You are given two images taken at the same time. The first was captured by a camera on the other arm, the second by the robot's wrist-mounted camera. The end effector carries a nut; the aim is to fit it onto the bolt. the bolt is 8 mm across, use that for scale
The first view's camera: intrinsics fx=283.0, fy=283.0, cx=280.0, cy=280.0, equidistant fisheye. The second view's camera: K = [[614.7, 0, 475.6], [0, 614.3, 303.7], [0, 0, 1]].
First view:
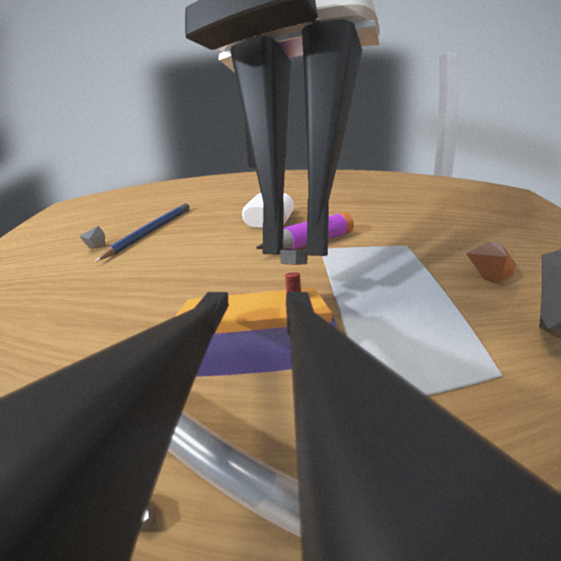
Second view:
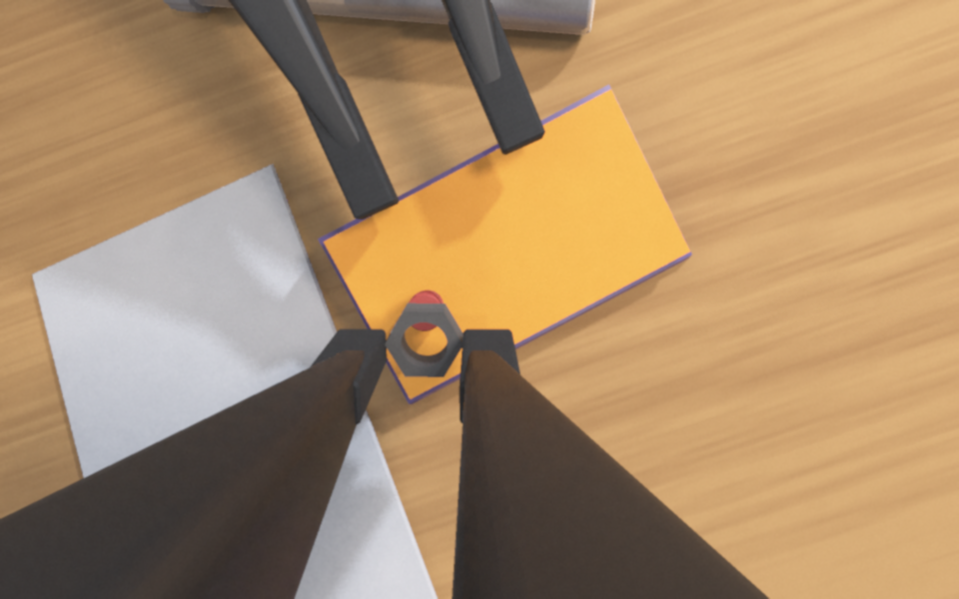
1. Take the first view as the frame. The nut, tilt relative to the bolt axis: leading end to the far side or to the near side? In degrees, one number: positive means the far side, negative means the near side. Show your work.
If it were straight, the nut would be seen about 79° from end-on
It's seen about 86° from end-on
Its tail end leans 86 - 79 = 7° to the far side, so its leading end points to the near side
So: -7
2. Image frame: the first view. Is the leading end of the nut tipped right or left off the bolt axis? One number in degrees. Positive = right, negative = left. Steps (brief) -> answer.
Leading end at x=293, y=263
10 mm back along its center line: x=293, y=243
If it were straight, that would be at x=292, y=244
The difference has a component of 1.9 px right
At about 2.02 px/mm, that's 1.9 / 2.02 = 0.9 mm
Its tail end leans asin(0.9 / 10) = 5° that way, so its leading end points left
So: -5
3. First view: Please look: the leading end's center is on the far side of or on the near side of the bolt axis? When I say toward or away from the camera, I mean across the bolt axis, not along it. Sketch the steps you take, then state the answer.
Leading end at x=293, y=263, bolt at x=292, y=274
Gap along the axis ≈ 4.3 mm
Pushed straight on, it lands at x=294, y=272
Its miss has a component of 1.7 px to the far side
Scale that way ≈ 0.45 px/mm
Offset = 1.7 / 0.45 = 3.8 mm
So: Far side
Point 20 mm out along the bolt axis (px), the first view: x=289, y=233
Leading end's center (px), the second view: x=426, y=334
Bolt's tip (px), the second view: x=424, y=312
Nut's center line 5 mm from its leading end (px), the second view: x=424, y=341
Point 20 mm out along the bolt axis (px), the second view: x=418, y=324
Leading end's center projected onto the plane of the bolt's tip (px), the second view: x=427, y=331
